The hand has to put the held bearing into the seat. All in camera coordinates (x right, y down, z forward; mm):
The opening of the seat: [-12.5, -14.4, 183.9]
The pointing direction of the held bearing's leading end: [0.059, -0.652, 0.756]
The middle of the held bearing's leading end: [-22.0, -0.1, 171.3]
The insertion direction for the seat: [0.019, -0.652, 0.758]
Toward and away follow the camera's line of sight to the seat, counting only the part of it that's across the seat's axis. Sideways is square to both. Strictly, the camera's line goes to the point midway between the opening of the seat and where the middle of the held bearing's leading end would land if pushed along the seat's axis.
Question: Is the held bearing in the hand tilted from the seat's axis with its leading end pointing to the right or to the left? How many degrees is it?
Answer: 2.3° right
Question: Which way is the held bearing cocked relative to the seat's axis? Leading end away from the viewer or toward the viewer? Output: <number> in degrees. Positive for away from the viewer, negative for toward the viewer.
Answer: -0.5
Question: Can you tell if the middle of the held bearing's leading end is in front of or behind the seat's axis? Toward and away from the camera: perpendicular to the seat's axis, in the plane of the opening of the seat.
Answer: behind
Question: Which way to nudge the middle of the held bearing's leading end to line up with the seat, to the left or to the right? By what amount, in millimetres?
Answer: 8.6 mm right
